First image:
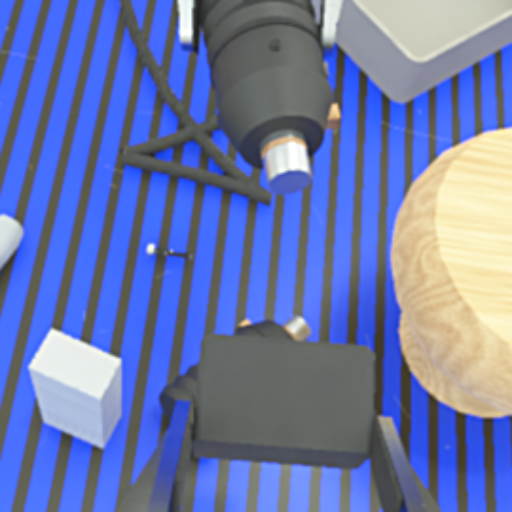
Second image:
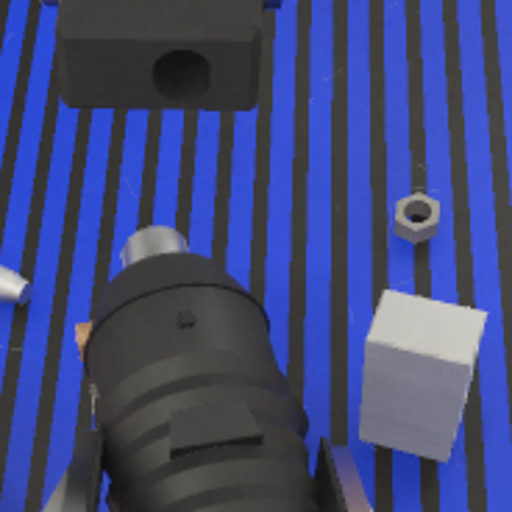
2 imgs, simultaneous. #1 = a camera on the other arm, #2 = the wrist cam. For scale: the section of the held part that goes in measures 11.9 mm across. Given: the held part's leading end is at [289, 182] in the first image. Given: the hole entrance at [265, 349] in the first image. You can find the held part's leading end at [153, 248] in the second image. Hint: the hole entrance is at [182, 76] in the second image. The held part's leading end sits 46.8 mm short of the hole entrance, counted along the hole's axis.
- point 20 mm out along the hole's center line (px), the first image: [270, 274]
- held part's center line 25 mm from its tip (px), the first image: [273, 102]
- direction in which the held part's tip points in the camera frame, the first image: [0.16, 0.95, -0.26]
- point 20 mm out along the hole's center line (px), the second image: [178, 144]
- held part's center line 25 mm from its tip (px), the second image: [179, 359]
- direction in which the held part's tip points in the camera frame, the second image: [-0.17, -0.85, 0.50]
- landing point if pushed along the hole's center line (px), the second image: [165, 77]
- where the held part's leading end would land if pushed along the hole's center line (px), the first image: [278, 351]

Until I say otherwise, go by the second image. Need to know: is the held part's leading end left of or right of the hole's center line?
left

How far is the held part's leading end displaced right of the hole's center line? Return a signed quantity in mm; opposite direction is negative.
-3

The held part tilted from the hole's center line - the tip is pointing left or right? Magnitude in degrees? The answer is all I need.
13° left

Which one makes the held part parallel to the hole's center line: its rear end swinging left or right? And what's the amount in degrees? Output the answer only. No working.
13° left
